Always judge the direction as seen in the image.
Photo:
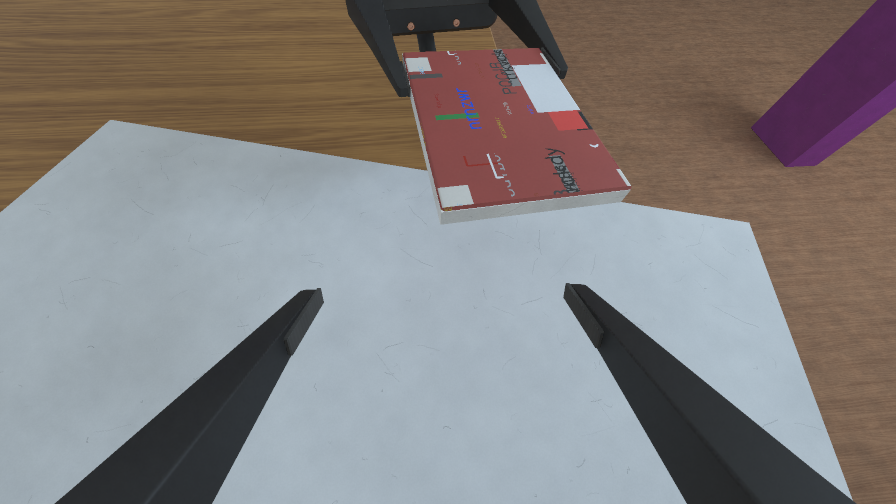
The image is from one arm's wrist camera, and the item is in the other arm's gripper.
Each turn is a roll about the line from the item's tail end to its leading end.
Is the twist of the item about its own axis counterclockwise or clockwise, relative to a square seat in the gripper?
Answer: Clockwise
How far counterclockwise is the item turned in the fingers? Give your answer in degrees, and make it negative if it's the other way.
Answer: -1.9
